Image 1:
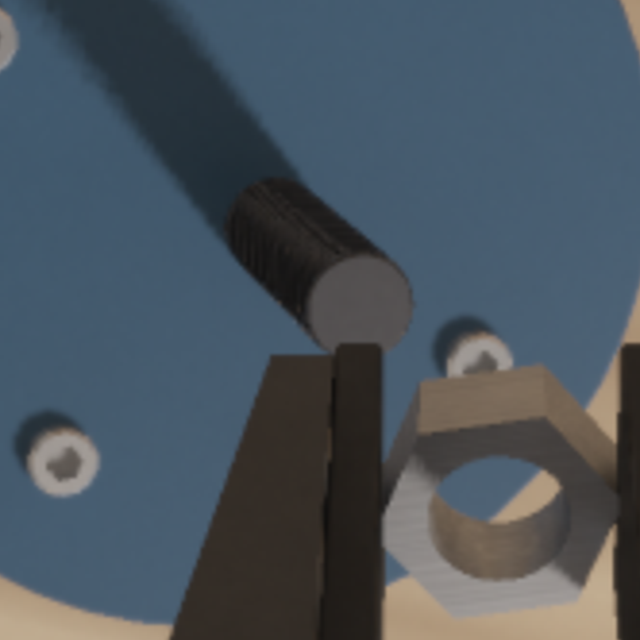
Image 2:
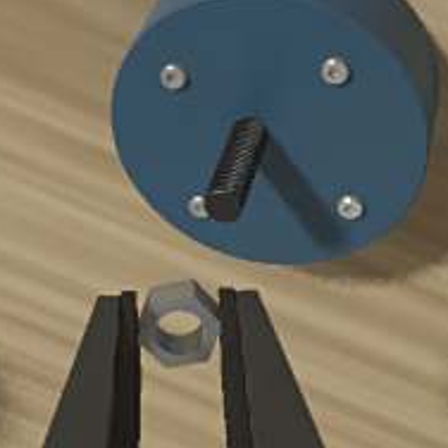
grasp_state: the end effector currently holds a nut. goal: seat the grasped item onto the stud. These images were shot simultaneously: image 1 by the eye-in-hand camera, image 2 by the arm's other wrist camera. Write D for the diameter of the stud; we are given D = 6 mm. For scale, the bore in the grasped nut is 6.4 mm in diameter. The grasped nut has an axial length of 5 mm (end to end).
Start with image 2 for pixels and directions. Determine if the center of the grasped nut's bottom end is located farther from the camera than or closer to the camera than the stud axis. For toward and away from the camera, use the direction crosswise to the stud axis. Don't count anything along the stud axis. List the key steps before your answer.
Image 2: leading end at [179, 313], stud at [222, 207]
Image 1: leading end at [497, 461], stud at [360, 308]
Let g be the gap along the axis, d the offset away from image 2's camera, and s the offset to the right in image 2
s ≈ -0.4 mm
In image 2 it looks 14.7 mm out along the axis: 0.64 g + 0.77 d = 14.7
In image 1 it looks 0.8 mm across the axis (down is positive): -0.88 d + 0.48 s = 0.8
Solving: g = 24.3 mm, d = -1.1 mm
Answer: closer

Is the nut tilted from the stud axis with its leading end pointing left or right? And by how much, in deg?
left, 11°

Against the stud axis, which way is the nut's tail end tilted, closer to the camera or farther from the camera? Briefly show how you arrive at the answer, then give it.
Leading end at [179, 313]
10 mm back along its center line: [180, 353]
If it were straight, that would be at [158, 366]
The difference has a component of 16.4 px closer to the camera
At about 5.52 px/mm, that's 16.4 / 5.52 = 3.0 mm
Its tail end leans asin(3.0 / 10) = 17° that way, so its leading end points farther from the camera
Answer: closer
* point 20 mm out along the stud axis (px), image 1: [469, 410]
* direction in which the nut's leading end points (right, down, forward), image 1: [0.00, -0.50, 0.87]
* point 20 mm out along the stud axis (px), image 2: [188, 297]
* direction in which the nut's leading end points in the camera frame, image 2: [0.00, -0.50, 0.87]
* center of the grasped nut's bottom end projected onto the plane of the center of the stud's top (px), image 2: [221, 201]
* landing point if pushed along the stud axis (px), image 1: [361, 330]
